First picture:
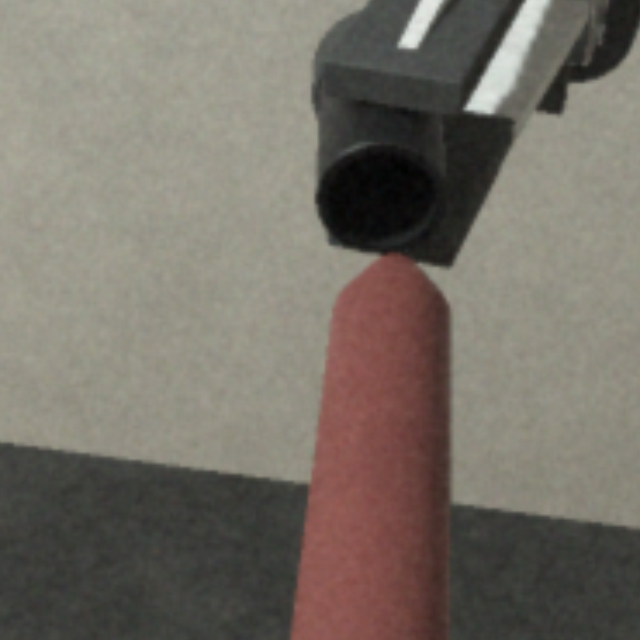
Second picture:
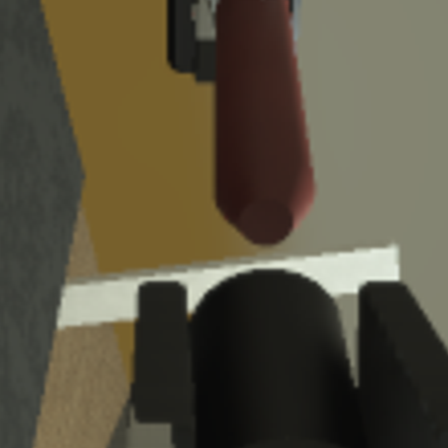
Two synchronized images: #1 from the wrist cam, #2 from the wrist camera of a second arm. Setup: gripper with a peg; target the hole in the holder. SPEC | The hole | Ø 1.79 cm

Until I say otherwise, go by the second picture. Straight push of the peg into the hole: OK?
No. Tilt the peg's back end 2 degrees to the left and 4 degrees toward the viewer, pivoting on its tip. Shift the peg 2.2 mm to the left and 1.3 mm away from the viewer. Then slide it straight in.
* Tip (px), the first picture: x=394, y=279
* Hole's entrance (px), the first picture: x=381, y=201
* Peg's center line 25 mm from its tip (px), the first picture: x=387, y=383
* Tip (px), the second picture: x=266, y=223
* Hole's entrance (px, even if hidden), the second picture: x=265, y=327
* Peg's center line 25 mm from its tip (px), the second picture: x=261, y=150
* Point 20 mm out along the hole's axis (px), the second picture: x=255, y=245
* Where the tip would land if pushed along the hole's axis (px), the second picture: x=279, y=318
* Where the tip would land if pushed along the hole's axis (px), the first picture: x=391, y=191
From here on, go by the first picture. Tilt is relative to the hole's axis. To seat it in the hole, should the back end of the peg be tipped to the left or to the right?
right
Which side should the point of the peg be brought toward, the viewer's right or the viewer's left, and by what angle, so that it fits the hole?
The viewer's left, 3°
